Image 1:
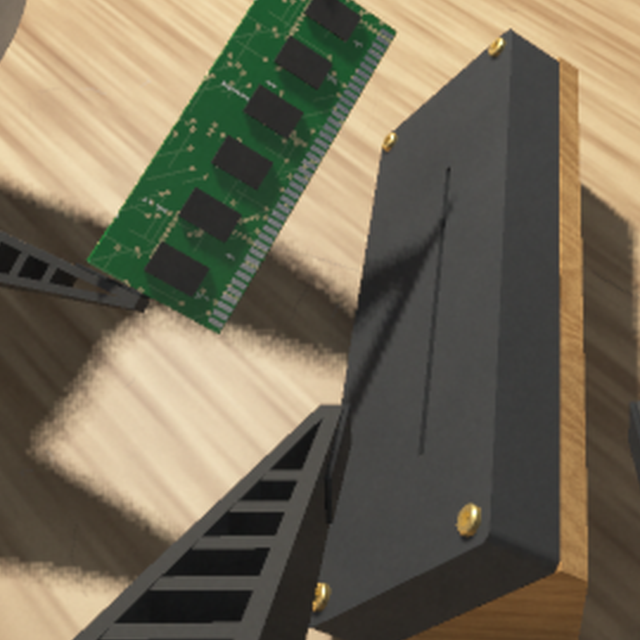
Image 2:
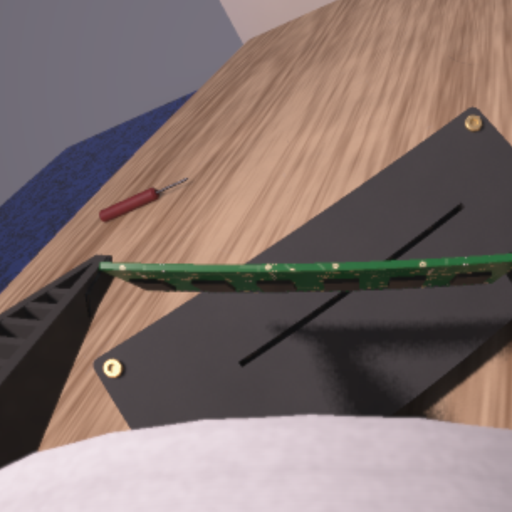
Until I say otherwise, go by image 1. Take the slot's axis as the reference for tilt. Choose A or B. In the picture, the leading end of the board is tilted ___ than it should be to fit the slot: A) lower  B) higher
A
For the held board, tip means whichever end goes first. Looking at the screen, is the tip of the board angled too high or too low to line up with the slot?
Too low
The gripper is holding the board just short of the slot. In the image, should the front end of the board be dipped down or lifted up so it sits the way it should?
up
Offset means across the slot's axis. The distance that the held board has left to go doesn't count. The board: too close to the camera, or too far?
Too far
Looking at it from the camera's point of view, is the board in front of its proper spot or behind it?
behind
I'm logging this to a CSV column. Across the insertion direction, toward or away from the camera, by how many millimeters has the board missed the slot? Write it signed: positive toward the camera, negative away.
-11.0
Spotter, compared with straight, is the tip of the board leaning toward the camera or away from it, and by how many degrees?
Toward the camera, 5°
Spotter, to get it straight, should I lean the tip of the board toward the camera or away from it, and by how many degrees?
Away from the camera, 5°
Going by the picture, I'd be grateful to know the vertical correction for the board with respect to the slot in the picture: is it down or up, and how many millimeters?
Down, 10.9 mm
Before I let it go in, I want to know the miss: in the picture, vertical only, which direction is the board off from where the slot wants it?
Up
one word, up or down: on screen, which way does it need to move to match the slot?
down
